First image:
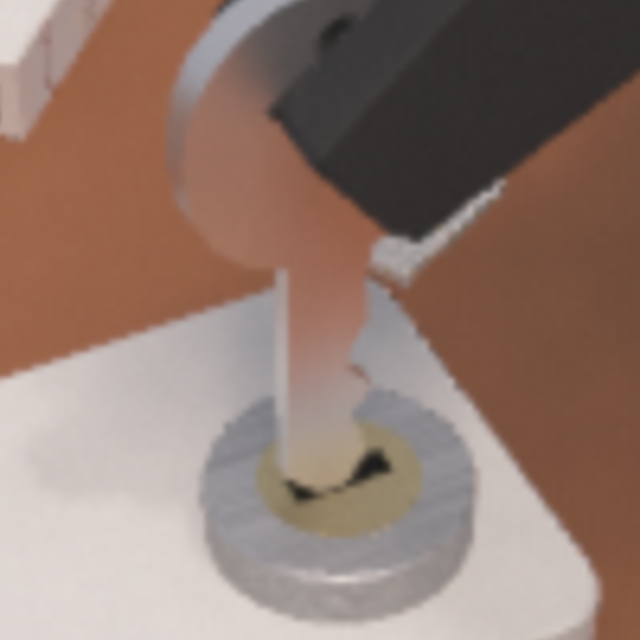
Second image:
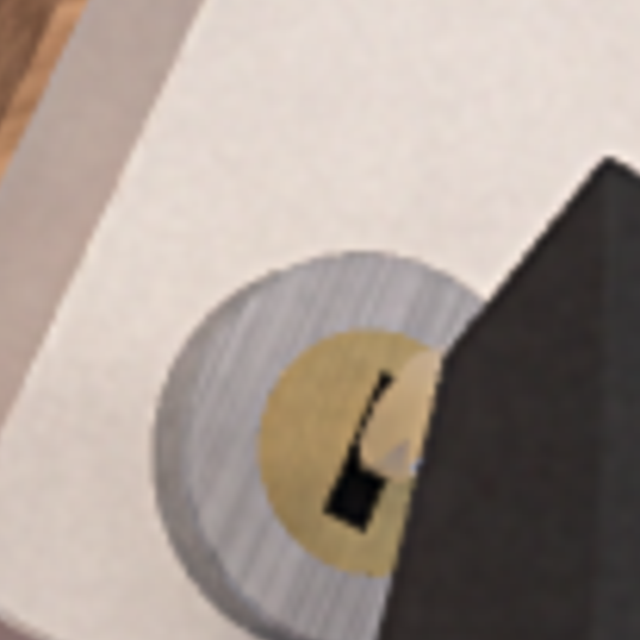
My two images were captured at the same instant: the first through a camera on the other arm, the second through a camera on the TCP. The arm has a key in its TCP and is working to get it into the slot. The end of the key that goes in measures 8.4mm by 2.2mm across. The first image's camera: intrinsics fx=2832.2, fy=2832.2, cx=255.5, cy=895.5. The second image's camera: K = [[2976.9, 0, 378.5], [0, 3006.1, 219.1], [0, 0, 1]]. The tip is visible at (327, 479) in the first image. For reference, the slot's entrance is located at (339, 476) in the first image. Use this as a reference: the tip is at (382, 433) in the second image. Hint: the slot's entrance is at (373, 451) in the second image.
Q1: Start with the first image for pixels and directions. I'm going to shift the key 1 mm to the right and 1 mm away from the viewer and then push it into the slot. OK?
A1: Yes. It's already straight, so go ahead.
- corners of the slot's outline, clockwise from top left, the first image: (283, 482), (379, 448), (395, 470), (298, 504)
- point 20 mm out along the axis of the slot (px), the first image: (341, 300)
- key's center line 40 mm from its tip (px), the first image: (330, 99)
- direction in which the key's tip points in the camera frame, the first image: [0.01, 0.59, 0.81]
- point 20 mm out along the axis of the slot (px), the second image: (511, 422)
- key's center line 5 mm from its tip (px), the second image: (413, 425)
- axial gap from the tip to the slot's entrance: 0 mm
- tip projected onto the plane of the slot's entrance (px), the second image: (381, 433)
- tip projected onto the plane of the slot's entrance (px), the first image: (327, 480)
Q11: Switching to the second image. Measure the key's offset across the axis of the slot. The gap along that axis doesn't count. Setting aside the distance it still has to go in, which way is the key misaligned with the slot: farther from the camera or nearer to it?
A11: Farther
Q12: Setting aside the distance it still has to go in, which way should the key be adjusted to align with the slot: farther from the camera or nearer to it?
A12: Nearer
